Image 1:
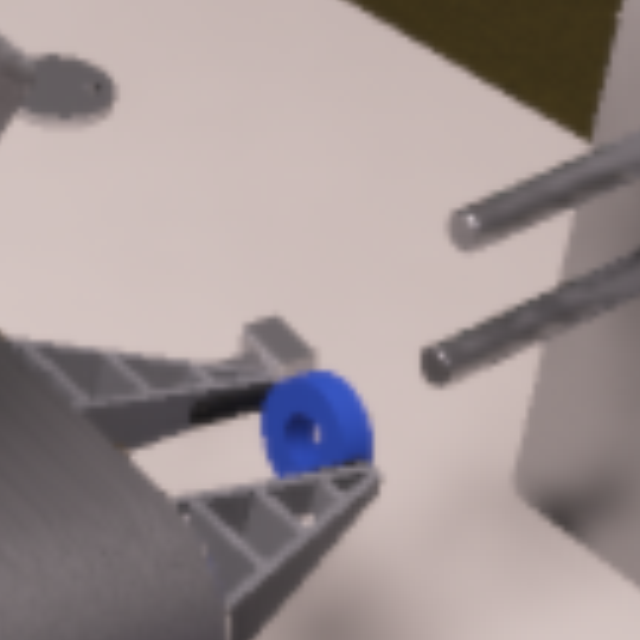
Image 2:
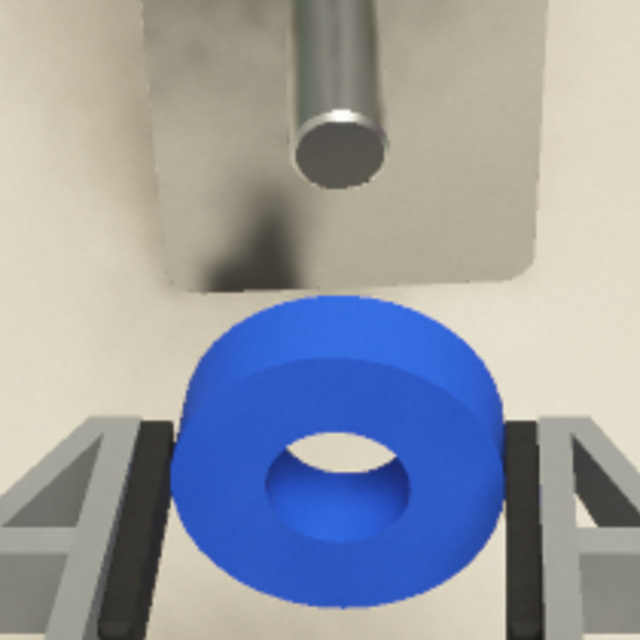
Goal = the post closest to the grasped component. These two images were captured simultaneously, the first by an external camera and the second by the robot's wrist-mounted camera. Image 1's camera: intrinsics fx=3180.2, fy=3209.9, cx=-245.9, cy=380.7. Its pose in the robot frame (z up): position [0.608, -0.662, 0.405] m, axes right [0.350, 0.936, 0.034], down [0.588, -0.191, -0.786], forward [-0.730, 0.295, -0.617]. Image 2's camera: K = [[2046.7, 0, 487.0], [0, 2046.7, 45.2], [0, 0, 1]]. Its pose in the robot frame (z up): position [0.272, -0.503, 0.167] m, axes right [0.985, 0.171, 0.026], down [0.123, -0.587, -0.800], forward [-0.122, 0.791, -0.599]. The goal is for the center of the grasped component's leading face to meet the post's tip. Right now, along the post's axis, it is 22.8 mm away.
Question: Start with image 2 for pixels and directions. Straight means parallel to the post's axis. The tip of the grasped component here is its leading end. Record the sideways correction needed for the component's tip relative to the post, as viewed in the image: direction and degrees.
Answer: Left, 5°

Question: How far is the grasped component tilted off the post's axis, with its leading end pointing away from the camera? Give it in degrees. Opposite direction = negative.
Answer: 6

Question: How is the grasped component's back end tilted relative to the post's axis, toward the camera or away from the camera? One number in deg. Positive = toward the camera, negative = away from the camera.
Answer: 6

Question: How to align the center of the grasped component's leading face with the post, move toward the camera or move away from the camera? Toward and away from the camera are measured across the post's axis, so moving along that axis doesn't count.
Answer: Toward

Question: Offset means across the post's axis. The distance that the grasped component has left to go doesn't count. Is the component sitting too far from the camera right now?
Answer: Yes
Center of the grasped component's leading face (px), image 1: (332, 432)
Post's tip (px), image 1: (433, 368)
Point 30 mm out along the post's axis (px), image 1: (307, 427)
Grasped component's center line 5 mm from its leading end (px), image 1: (310, 438)
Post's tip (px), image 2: (340, 155)
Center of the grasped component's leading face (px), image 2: (344, 420)
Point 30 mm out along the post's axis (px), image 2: (353, 456)
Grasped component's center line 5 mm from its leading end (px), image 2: (339, 470)
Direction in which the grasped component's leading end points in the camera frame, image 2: [0.00, -0.51, 0.86]
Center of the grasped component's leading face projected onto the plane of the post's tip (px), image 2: (335, 199)
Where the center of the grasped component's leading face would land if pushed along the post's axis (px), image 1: (427, 387)
